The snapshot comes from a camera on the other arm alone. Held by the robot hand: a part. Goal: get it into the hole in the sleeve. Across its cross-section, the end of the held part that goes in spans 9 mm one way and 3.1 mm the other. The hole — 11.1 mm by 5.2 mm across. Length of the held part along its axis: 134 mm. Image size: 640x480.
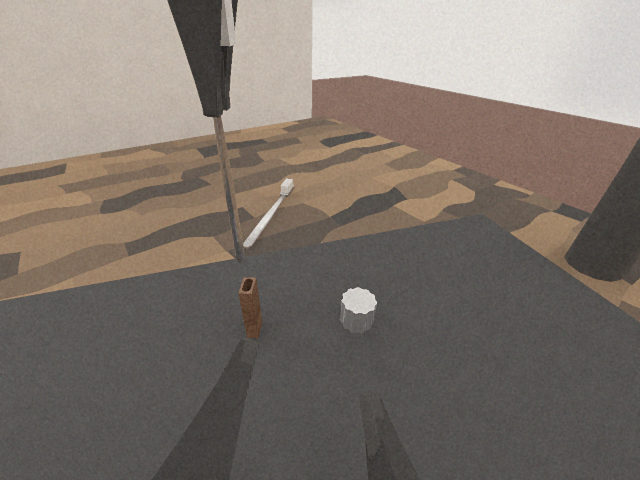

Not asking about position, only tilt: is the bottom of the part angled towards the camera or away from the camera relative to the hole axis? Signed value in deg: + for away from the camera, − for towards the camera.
2
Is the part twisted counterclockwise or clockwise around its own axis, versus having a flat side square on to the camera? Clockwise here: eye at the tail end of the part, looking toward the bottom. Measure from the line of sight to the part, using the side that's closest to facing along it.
Clockwise
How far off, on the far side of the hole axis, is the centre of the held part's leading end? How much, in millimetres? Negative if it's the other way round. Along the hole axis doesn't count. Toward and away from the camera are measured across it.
9.0
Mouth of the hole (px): (247, 284)
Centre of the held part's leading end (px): (241, 260)
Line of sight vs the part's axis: 49 degrees
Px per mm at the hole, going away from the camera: 1.1
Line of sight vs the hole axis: 46 degrees
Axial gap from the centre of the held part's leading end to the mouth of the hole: 12.4 mm
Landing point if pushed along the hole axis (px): (243, 275)
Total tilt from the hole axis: 2 degrees
